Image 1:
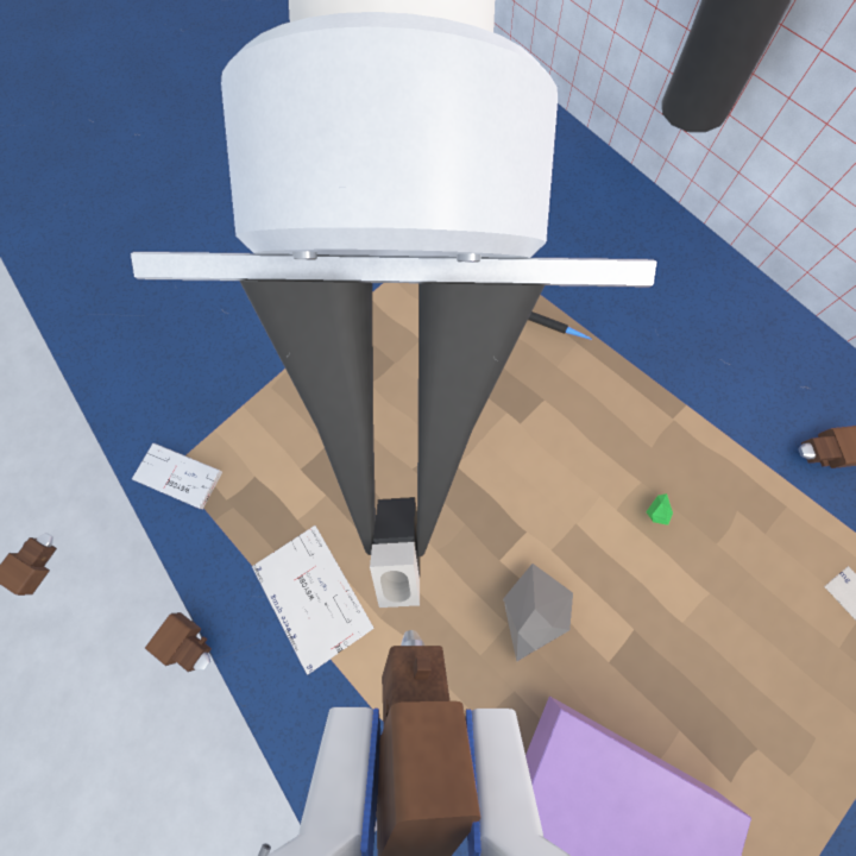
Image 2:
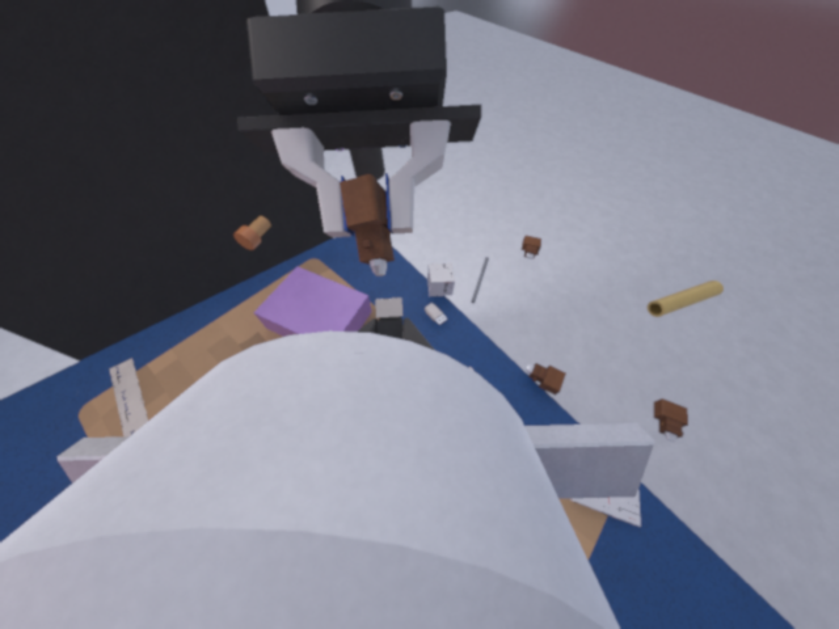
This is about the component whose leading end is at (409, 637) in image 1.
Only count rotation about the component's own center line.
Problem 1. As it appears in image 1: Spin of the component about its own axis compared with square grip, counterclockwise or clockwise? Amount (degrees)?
clockwise, 11 degrees

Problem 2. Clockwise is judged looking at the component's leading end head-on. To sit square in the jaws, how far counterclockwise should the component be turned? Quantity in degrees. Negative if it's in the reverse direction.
-11

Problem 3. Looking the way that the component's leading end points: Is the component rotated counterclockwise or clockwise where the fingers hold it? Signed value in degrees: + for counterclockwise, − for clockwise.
-11
